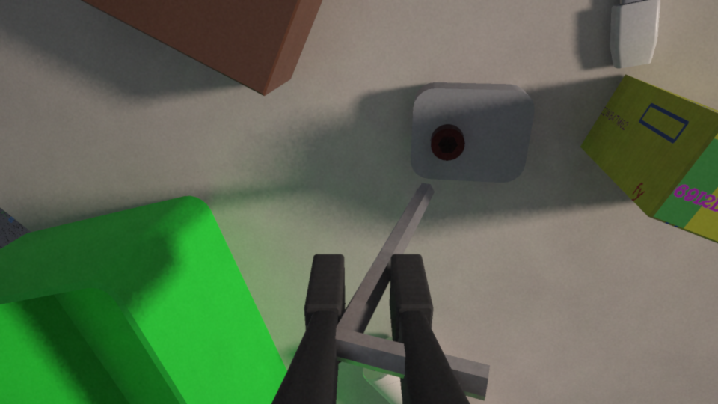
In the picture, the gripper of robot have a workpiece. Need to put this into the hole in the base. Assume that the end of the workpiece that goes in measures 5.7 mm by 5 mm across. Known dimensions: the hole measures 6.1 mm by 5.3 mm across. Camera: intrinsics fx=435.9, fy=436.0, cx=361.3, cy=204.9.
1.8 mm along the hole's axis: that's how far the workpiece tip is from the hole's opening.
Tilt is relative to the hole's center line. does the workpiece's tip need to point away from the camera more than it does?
no

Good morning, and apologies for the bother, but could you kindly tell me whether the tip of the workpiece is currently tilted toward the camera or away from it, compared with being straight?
Away

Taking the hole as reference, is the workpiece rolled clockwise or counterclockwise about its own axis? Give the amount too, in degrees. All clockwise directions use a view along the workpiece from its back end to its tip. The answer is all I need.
0°

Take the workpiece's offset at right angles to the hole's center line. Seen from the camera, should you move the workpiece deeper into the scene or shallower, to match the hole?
Shallower

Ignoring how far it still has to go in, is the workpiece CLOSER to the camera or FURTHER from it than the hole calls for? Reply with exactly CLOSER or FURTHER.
FURTHER

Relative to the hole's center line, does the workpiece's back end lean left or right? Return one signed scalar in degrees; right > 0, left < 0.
-12
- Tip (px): (425, 190)
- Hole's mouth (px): (447, 144)
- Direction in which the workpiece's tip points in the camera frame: [0.33, -0.41, 0.85]
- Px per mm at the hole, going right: 3.3
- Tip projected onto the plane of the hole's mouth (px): (425, 187)
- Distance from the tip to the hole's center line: 15.9 mm
